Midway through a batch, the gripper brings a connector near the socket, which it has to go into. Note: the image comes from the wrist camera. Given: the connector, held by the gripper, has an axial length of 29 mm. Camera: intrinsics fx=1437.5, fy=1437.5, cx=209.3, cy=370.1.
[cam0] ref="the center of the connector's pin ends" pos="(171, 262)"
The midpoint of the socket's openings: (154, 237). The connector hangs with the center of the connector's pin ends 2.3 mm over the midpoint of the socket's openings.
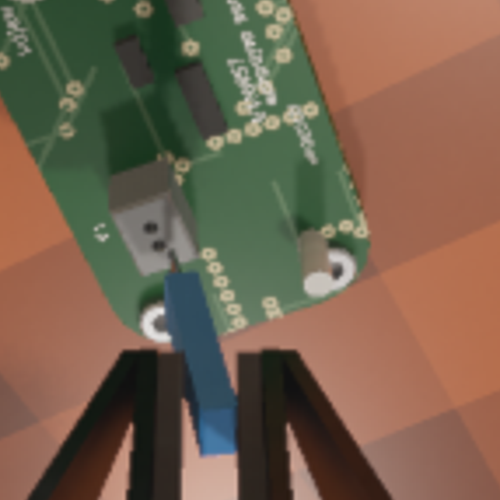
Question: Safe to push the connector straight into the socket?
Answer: No. Swing the connector's back end 7 degrees to the left and 2 degrees further from the camera, pivoting on its tip. Twist it 20 degrees anticlockwise, as seen from its back end. Move the connector 1.7 mm to the left and 1.9 mm nearer to the camera. Then guide it straight in.

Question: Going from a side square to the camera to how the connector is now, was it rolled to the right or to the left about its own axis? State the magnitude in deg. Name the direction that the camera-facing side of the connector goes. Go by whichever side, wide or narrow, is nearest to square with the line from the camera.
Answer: Unclear from this view: somewhere between 0 degrees and 31 degrees right. I'd look again from closer, or from another side.
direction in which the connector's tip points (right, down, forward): [-0.17, -0.60, 0.78]
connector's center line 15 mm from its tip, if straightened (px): (176, 351)
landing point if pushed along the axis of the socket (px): (171, 250)
